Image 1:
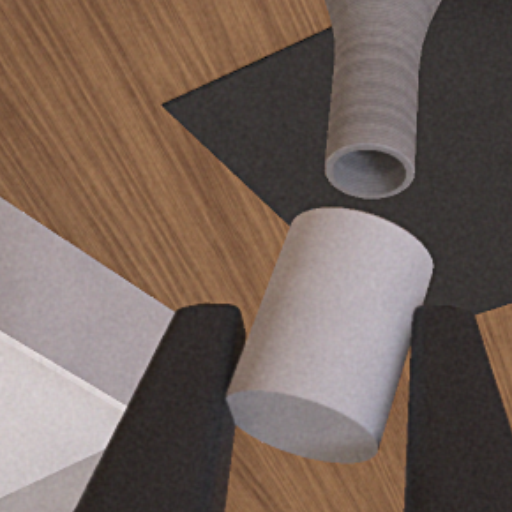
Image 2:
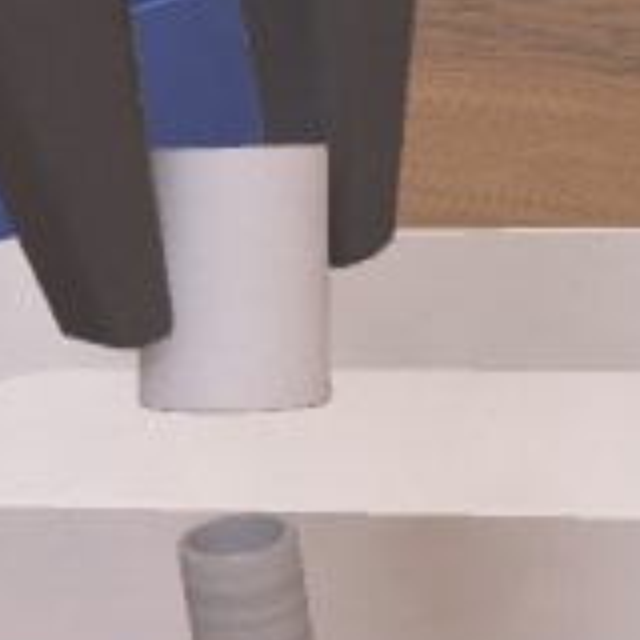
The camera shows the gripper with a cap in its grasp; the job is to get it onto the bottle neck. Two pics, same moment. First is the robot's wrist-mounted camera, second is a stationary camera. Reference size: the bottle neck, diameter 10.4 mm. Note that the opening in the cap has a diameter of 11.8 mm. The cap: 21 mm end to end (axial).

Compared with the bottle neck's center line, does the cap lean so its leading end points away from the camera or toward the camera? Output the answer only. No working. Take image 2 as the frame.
Toward
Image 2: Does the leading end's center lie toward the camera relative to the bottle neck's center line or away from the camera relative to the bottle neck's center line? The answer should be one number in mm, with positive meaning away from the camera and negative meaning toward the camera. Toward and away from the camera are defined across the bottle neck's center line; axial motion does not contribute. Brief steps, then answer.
Image 2: leading end at x=234, y=403, bottle neck at x=235, y=535
Image 1: leading end at x=362, y=247, bottle neck at x=369, y=172
Let g be the gap along the axis, d the offset away from image 2's camera, and s the offset to the right in image 2
s ≈ 1.7 mm
In image 2 it looks 10.9 mm out along the axis: 0.94 g + 0.35 d = 10.9
In image 1 it looks -0.2 mm across the axis (right is positive): -0.53 d - 0.85 s = -0.2
Solving: g = 12.5 mm, d = -2.3 mm
So: -2.3
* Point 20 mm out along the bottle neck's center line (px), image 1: x=359, y=320
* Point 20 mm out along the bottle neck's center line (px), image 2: x=199, y=315
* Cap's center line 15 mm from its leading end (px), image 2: x=230, y=225
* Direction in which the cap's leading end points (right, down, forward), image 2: [0.03, 0.99, 0.10]
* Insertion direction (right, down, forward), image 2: [0.18, 0.94, 0.29]
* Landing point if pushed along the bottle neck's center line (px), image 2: x=256, y=541
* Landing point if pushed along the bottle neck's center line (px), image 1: x=368, y=157
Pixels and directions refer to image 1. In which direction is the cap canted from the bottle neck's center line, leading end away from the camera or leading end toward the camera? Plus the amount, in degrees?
Toward, 6 degrees
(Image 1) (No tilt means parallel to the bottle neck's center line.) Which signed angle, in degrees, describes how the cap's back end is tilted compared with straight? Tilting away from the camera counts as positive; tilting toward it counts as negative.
+6°
